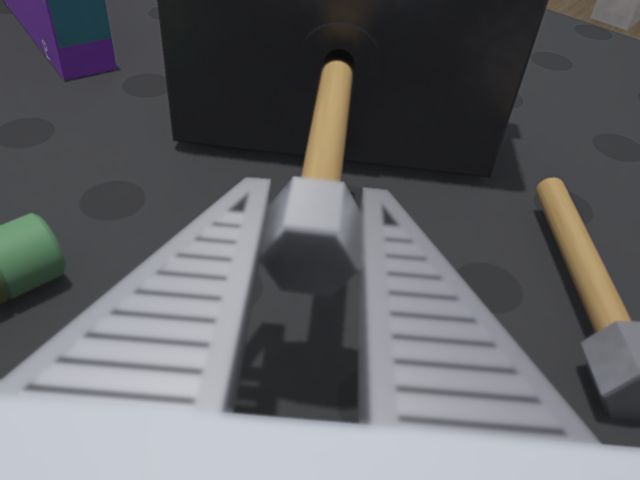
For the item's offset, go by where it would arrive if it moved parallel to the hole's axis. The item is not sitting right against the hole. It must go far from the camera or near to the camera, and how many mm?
Far from the camera, by 0.8 mm.
